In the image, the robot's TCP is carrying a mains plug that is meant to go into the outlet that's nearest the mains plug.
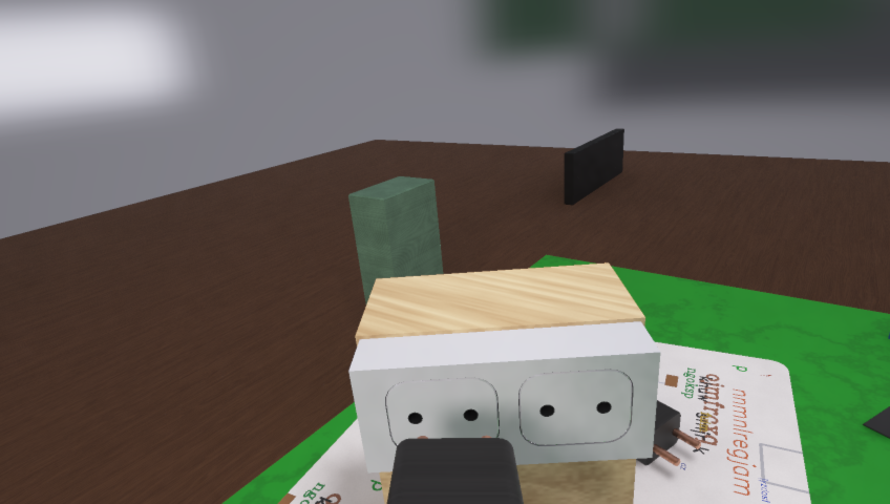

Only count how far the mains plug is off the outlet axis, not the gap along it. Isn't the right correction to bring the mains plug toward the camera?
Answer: No
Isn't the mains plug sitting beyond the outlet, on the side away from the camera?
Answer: No
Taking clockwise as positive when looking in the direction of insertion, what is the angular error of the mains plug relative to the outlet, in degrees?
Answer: 4.6°
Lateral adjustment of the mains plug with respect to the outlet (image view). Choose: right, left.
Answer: Left
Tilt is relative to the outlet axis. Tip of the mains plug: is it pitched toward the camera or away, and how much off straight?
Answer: Away, 8.0°
